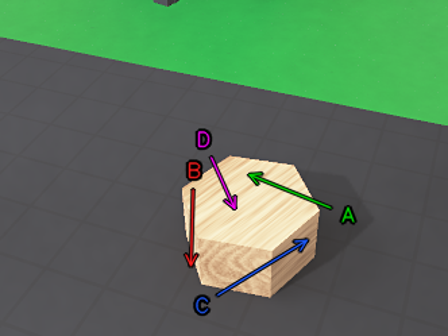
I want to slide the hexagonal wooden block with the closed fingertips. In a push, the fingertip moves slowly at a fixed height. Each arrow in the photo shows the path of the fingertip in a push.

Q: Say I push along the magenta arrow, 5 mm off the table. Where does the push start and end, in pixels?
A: From (211, 157) to (234, 208)

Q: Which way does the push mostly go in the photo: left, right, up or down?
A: down

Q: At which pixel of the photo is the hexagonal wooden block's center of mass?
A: (249, 223)

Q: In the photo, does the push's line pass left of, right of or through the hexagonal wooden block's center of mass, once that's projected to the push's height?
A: Through it

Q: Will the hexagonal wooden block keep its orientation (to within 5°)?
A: Yes
